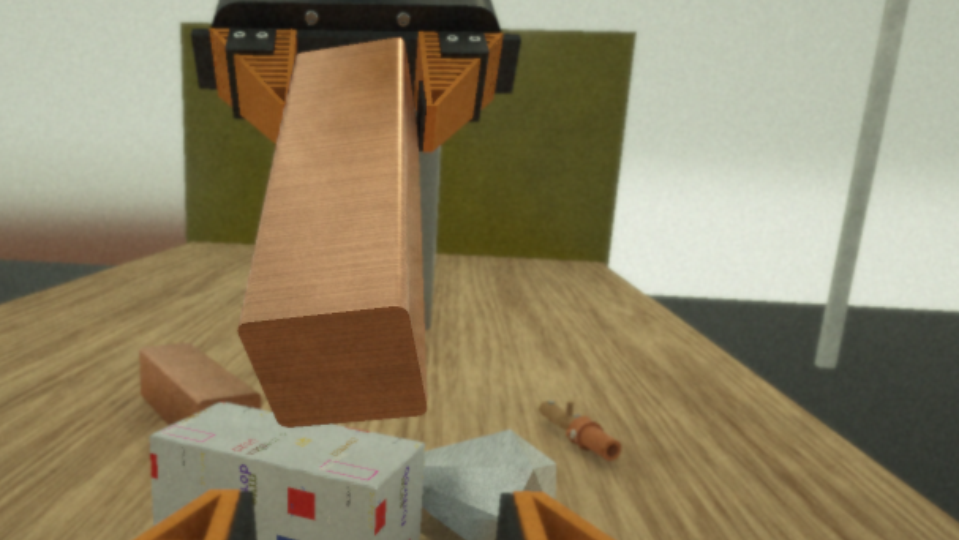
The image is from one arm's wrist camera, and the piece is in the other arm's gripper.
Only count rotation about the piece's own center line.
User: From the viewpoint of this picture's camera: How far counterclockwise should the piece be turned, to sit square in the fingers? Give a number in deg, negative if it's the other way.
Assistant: -12
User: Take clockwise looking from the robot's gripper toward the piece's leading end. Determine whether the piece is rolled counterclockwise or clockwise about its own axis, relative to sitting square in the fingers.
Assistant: clockwise
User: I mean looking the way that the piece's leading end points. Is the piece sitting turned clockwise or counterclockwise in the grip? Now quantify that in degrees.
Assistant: 12° clockwise
